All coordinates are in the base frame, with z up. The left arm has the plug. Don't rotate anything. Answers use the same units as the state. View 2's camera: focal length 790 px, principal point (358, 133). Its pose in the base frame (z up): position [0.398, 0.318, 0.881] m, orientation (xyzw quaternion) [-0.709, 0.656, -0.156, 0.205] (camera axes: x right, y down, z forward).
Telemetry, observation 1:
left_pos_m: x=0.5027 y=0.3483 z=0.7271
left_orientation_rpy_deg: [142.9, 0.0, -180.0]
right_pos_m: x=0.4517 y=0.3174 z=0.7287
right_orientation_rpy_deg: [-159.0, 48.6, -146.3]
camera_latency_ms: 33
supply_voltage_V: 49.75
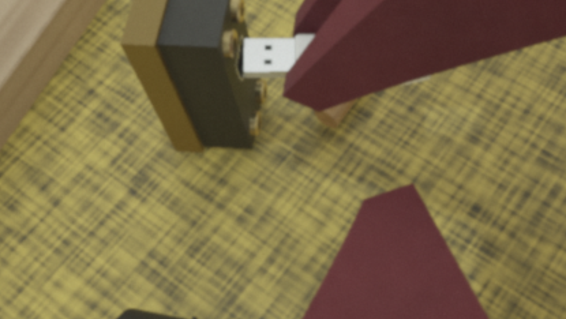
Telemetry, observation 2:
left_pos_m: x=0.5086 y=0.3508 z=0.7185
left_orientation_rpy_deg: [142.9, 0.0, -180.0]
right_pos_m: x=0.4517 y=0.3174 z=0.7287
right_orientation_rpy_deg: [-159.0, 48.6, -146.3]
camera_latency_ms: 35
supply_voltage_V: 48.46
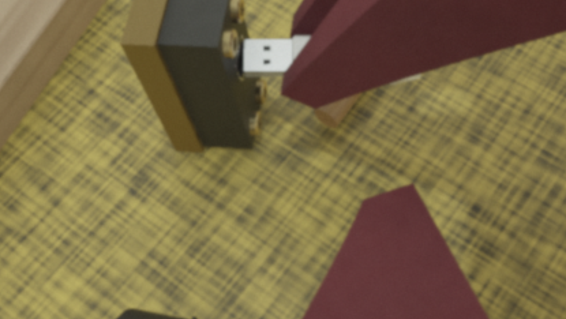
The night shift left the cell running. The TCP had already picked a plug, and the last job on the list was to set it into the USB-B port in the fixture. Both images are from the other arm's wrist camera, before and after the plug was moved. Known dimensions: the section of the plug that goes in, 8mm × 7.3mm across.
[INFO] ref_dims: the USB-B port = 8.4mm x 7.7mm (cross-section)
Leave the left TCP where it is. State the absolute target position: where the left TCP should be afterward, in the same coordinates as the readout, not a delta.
x=0.5086 y=0.3508 z=0.7185

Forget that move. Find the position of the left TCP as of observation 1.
x=0.5027 y=0.3483 z=0.7271

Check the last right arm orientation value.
[-159.0, 48.6, -146.3]

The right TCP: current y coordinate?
0.3174 m
